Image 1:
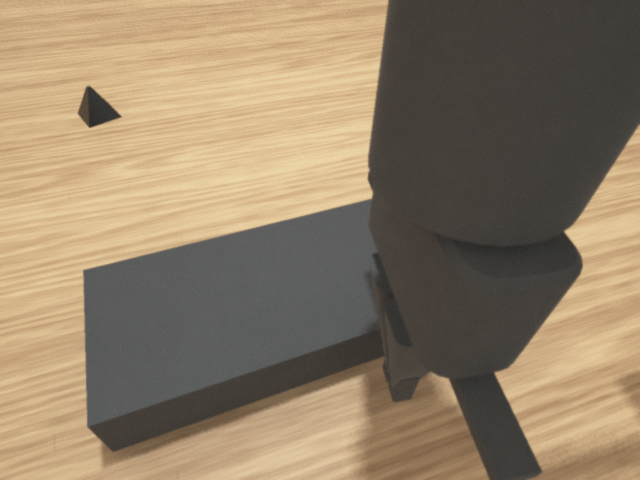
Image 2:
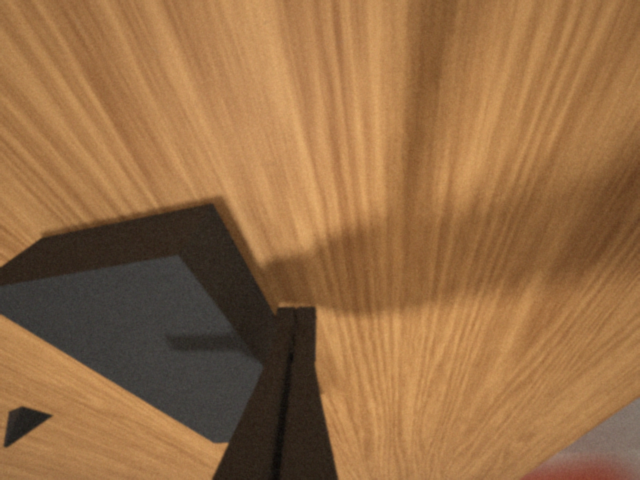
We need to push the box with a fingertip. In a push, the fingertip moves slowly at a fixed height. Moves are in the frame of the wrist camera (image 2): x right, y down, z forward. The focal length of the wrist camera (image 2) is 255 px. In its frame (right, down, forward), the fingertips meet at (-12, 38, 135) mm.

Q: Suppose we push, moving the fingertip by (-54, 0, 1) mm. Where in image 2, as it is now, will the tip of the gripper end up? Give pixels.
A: (195, 312)

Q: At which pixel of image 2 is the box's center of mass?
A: (213, 362)

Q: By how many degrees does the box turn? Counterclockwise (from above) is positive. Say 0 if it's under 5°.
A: 19
